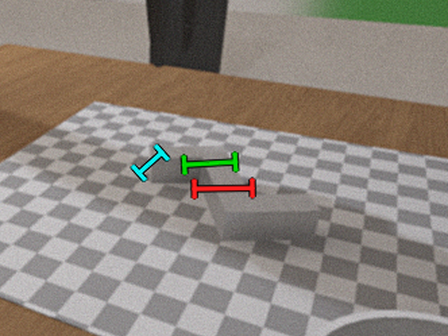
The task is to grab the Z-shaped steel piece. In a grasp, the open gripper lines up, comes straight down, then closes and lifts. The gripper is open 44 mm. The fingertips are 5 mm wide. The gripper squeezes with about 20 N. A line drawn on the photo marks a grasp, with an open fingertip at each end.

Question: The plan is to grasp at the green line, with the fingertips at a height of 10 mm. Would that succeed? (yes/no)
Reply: no
